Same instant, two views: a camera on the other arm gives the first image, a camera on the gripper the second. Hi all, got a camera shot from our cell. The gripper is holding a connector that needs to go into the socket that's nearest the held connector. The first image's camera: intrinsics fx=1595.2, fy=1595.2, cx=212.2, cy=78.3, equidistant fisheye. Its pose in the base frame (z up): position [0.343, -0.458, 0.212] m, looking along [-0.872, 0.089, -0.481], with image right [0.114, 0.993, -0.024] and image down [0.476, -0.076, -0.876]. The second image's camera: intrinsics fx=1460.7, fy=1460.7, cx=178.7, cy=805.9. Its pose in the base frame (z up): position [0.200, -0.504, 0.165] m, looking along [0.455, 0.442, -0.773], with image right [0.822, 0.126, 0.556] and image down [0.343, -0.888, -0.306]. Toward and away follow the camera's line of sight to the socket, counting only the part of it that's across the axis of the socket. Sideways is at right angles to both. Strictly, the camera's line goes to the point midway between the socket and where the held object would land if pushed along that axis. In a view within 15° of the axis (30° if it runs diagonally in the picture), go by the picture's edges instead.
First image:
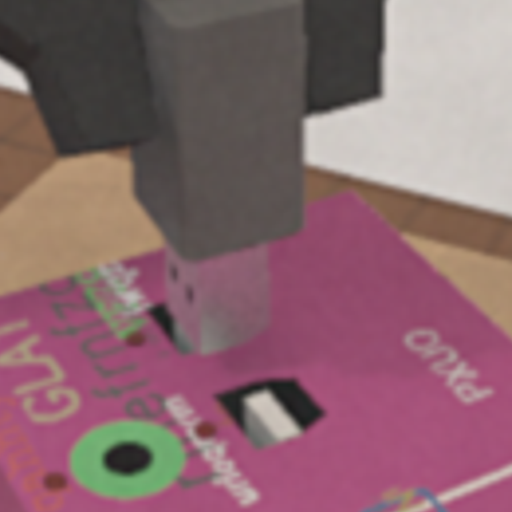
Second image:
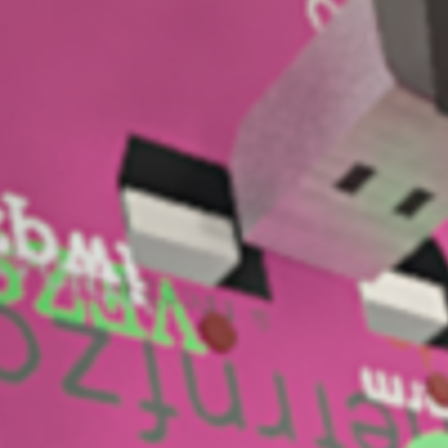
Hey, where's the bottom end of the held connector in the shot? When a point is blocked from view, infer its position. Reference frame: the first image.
[220, 322]
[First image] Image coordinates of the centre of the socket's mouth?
[199, 320]
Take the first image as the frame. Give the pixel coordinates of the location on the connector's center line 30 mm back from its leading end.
[212, 33]
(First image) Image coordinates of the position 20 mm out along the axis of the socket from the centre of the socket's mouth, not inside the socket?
[192, 140]
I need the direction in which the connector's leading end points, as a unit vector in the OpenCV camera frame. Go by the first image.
[0.02, 0.88, 0.48]
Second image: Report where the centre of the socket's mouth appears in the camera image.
[191, 215]
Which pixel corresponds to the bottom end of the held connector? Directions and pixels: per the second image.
[294, 202]
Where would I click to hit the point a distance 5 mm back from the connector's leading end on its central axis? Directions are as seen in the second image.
[361, 135]
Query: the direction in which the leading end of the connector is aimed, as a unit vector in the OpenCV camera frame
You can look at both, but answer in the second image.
[-0.56, 0.31, 0.77]
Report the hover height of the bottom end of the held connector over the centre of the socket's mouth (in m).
0.003 m
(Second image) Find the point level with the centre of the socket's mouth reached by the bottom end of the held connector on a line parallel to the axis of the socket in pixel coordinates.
[262, 235]
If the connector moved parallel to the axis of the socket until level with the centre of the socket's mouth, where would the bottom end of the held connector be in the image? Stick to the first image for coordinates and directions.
[221, 344]
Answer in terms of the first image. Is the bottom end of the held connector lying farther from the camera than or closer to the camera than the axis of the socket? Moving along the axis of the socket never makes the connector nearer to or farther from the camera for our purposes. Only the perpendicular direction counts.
closer
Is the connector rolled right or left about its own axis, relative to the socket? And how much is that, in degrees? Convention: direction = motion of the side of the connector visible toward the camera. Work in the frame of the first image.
left, 3°
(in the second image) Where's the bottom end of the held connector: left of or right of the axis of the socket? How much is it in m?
right, 0.003 m
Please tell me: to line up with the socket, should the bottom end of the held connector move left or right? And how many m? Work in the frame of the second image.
left, 0.003 m
